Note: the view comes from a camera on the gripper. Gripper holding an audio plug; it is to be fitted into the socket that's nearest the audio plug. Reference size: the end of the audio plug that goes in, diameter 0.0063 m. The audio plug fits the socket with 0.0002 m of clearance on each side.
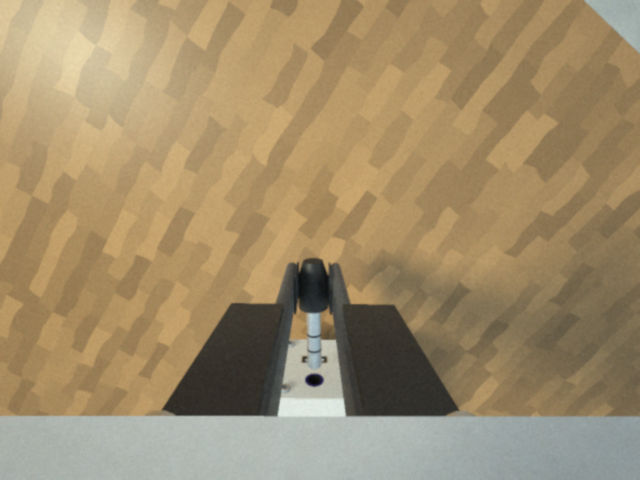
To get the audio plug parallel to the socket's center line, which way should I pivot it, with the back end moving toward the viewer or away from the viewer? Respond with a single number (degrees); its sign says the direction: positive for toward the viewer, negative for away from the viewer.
2.3
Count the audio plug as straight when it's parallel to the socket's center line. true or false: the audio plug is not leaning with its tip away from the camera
true
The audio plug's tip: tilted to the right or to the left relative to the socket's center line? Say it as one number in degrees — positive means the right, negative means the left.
1.4
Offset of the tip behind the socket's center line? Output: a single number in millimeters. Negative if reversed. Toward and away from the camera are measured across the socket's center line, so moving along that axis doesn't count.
1
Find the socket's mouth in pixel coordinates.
[314, 379]
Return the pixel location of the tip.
[314, 366]
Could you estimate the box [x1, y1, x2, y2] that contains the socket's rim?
[307, 374, 321, 385]
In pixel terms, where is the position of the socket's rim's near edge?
[314, 385]
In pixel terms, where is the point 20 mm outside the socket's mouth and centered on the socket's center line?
[314, 342]
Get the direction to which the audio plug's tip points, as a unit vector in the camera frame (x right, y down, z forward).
[0.01, 0.97, 0.24]
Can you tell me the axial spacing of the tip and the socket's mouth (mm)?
7
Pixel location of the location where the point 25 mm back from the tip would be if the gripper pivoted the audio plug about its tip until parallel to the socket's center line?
[315, 318]
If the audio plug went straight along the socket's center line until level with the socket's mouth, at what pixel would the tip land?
[314, 378]
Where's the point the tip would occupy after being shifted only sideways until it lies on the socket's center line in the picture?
[314, 367]
